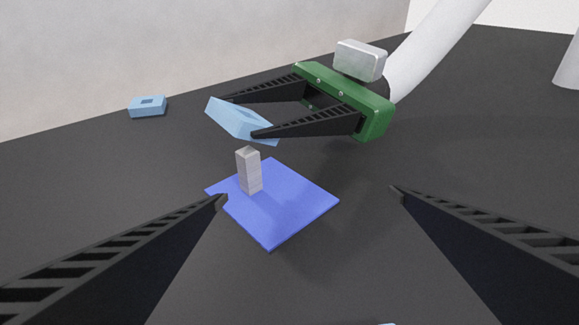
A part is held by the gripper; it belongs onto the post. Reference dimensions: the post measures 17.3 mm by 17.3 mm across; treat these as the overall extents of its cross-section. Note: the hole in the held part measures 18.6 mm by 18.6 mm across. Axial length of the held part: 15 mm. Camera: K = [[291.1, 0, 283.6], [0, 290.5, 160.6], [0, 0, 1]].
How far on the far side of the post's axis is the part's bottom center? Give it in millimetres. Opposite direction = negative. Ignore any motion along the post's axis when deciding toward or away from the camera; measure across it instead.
-2.1

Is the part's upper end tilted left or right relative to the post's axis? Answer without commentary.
right

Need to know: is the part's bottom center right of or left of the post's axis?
left

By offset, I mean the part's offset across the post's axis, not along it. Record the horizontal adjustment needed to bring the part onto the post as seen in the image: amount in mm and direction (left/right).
3.4 mm right

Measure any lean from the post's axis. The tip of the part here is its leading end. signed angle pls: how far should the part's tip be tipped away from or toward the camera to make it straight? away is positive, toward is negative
+13°

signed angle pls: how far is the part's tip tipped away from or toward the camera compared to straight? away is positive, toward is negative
-13°

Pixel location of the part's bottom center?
(240, 129)

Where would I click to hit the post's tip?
(247, 150)

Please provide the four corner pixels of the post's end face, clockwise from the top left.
(237, 150), (248, 145), (256, 150), (245, 155)

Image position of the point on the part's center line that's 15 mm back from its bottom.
(247, 114)

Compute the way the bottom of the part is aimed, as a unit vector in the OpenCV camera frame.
[-0.45, 0.86, 0.25]

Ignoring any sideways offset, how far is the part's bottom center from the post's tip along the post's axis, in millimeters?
24.1 mm

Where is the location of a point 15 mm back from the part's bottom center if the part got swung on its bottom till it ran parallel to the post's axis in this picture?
(238, 114)

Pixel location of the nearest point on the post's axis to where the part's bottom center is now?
(244, 128)

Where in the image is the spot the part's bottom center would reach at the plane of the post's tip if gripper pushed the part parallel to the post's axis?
(243, 151)

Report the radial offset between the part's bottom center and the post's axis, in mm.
4.0 mm
